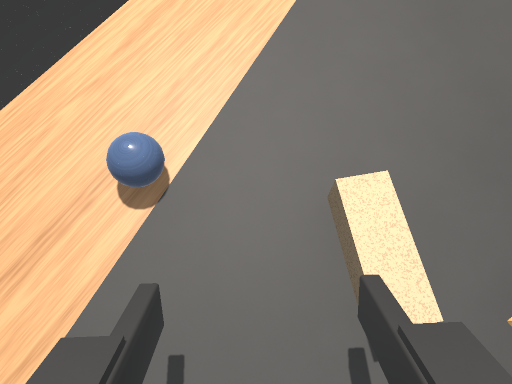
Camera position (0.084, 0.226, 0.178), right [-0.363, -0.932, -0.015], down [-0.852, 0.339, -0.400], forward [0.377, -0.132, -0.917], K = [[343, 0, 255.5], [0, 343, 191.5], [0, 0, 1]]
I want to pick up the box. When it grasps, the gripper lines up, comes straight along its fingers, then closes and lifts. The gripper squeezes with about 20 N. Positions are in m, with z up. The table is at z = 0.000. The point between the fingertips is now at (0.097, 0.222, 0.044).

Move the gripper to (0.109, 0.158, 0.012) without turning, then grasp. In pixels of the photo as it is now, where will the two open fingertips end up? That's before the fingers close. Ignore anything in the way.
(296, 239) and (444, 233)

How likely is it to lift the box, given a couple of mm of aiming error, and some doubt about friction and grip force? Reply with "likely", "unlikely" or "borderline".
likely
